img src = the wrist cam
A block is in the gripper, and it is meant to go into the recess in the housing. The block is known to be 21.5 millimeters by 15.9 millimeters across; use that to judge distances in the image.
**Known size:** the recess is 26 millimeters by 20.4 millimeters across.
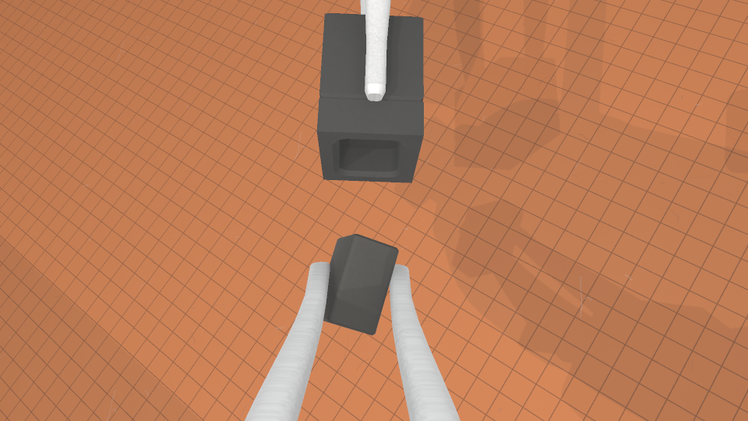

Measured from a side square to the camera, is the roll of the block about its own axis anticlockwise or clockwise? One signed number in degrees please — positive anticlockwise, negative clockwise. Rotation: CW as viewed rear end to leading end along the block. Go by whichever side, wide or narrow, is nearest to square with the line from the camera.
-16.2
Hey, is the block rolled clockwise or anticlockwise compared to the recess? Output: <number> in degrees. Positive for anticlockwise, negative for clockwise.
-18.7
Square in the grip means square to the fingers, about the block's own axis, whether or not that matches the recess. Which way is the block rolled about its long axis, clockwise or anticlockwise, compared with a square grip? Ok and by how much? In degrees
Clockwise, 17.7°
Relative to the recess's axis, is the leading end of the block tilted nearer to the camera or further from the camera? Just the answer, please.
Nearer
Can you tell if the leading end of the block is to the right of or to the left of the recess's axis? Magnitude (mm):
Right, 0.5 mm
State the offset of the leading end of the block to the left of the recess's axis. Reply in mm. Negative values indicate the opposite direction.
-0.5
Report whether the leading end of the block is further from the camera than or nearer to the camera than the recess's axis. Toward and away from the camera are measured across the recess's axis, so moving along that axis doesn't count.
Further
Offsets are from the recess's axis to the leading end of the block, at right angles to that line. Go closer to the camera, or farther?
Closer.
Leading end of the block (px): (367, 242)
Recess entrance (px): (368, 159)
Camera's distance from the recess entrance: 18.7 cm
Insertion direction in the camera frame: [0.03, -0.94, 0.33]
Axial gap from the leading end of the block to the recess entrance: 25.5 mm
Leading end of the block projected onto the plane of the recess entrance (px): (369, 171)
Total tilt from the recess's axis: 16.3°
